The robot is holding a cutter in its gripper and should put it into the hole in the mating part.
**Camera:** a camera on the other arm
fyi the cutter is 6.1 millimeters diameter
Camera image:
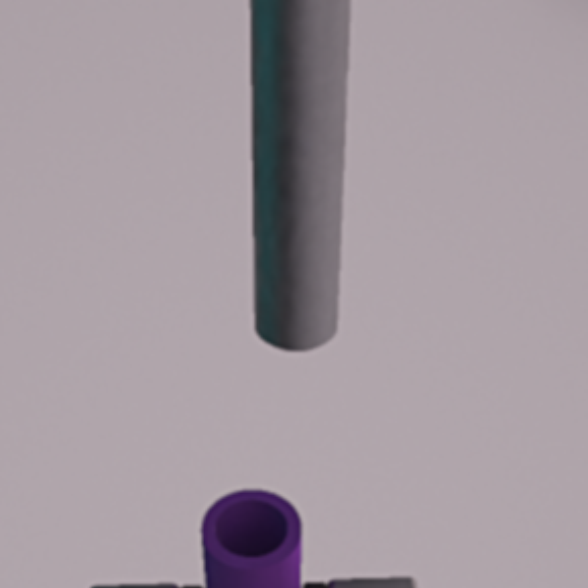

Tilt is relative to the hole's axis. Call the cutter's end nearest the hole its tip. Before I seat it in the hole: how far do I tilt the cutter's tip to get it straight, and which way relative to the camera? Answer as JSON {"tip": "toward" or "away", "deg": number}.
{"tip": "away", "deg": 8.1}
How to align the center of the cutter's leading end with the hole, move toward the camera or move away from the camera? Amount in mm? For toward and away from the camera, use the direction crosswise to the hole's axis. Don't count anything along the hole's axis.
0 mm
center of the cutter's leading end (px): (295, 332)
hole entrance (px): (251, 528)
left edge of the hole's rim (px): (215, 528)
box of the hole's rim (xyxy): [215, 499, 288, 557]
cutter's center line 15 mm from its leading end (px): (298, 142)
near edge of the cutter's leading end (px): (296, 352)
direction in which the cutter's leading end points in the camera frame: [0.00, 0.70, 0.71]
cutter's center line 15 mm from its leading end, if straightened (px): (298, 161)
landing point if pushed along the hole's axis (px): (293, 524)
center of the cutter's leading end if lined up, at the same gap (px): (246, 336)
